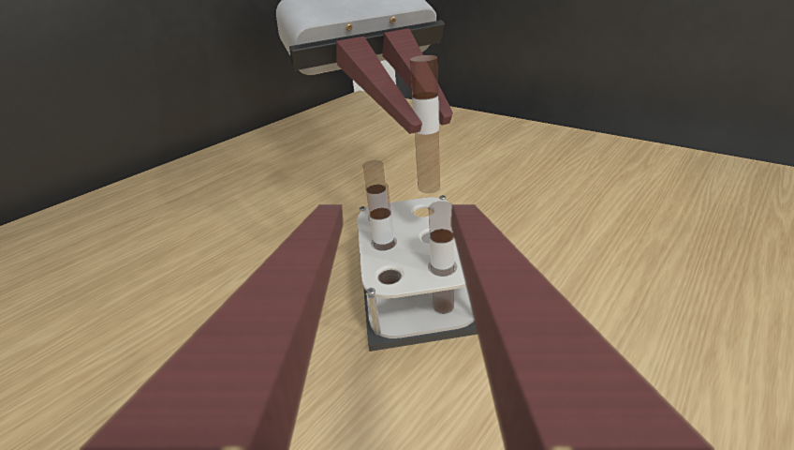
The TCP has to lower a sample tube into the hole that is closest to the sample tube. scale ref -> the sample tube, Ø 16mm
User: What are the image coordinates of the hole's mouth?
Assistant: (431, 235)
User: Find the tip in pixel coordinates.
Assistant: (429, 188)
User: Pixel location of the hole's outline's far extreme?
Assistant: (431, 229)
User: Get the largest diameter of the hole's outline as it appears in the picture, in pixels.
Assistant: 22 px
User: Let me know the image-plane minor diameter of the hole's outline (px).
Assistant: 13 px
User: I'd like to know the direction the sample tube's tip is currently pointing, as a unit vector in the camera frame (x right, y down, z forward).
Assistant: [0.08, 0.82, 0.56]
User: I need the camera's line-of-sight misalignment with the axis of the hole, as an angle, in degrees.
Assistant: 53.7°
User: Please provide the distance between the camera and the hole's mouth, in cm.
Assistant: 30.2 cm
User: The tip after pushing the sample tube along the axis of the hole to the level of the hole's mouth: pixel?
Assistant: (431, 234)
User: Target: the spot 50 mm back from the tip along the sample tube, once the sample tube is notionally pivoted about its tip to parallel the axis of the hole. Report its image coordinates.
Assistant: (426, 120)
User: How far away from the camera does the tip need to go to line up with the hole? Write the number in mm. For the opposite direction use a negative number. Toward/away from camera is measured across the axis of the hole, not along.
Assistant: -1.6
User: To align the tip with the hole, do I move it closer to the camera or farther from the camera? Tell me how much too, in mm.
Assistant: closer, 1.6 mm
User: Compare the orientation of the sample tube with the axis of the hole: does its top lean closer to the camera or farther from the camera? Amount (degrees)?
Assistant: 0.0°
